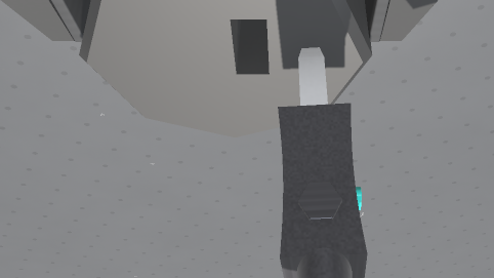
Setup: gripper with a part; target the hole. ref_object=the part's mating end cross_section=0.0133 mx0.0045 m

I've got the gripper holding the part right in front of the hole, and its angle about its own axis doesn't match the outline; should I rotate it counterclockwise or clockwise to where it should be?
Rotate it 3° clockwise.

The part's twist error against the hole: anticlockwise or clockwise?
The twist error is anticlockwise.

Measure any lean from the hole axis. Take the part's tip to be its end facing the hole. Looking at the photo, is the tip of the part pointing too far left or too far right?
It's pointing too far left.

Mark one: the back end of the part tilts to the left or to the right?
right

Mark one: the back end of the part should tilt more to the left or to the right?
left

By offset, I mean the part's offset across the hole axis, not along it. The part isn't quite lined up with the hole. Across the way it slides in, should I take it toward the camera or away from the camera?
toward

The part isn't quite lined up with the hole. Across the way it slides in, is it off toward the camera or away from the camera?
away

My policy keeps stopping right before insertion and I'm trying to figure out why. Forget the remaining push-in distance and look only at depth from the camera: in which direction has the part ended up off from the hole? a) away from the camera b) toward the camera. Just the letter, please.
a

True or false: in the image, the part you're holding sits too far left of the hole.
False

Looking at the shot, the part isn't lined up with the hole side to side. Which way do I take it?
Left

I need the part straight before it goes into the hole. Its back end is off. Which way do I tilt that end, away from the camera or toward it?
Toward the camera.

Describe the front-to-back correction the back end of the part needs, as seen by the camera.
Leaning toward the camera
